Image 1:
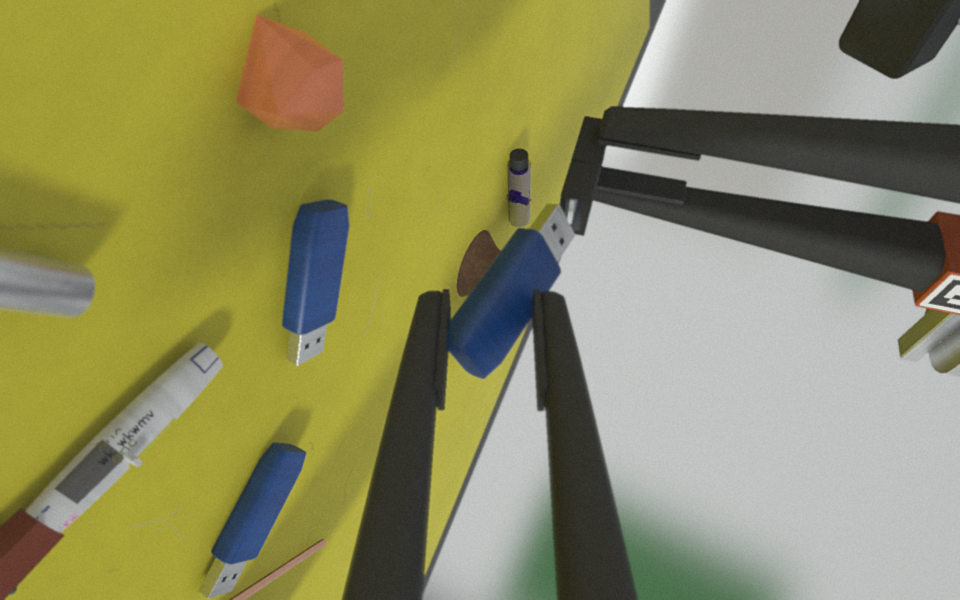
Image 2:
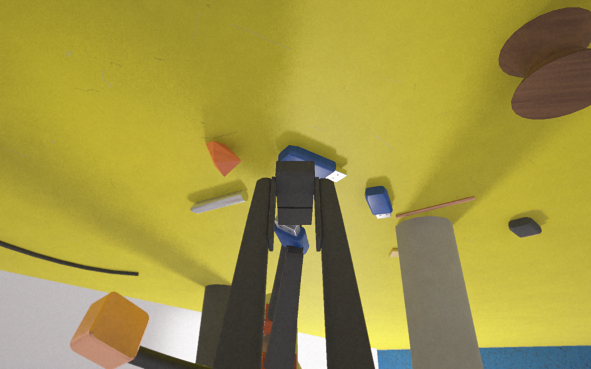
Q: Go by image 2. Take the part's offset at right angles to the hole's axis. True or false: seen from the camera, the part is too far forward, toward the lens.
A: False
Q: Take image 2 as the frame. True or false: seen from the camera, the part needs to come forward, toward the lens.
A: True
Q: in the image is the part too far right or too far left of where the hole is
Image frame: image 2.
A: too far left
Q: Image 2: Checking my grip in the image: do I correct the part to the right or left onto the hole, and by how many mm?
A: Right, 4.4 mm
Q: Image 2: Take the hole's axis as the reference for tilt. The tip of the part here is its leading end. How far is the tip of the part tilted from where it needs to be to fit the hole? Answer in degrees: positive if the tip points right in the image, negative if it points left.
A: -6°
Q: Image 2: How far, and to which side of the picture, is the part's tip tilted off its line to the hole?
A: 6° to the left
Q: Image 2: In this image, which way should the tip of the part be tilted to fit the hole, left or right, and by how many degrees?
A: Right, 6 degrees
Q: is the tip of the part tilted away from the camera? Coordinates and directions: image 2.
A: no
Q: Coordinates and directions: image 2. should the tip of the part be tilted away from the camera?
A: yes
